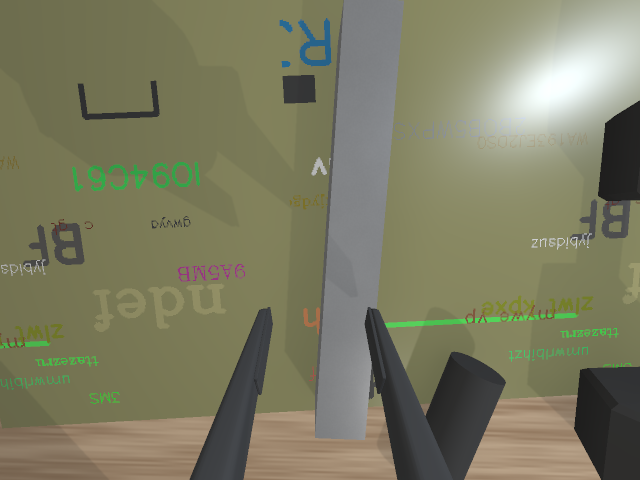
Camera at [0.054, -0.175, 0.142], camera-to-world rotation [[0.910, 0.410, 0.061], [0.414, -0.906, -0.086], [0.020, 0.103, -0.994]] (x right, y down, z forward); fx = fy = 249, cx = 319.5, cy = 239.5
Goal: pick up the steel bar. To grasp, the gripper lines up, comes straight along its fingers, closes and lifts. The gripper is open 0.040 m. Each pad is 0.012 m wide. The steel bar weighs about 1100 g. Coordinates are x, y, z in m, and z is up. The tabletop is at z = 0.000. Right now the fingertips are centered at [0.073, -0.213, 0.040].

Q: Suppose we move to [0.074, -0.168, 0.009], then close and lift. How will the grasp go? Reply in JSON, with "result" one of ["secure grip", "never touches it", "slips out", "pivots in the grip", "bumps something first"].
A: {"result": "secure grip"}

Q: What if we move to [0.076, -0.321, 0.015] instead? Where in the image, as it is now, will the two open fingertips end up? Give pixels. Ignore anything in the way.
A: [207, 469] and [278, 468]

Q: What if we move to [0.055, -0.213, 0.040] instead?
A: [232, 298] and [327, 298]
